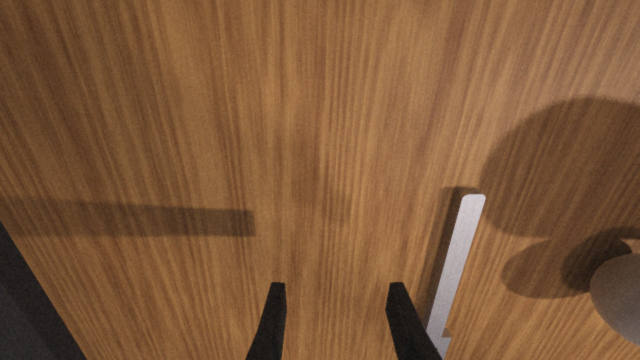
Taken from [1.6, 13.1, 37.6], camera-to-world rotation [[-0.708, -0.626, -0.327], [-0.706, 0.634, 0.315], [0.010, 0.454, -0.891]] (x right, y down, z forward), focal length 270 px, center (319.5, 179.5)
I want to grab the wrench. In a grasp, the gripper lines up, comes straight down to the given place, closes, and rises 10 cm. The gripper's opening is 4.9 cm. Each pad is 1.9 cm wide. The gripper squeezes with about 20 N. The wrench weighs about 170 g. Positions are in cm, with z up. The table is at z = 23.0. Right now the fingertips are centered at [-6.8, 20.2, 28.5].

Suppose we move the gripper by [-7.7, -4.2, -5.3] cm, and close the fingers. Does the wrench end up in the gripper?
Yes

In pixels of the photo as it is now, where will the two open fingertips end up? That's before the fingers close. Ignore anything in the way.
[415, 256] and [484, 256]
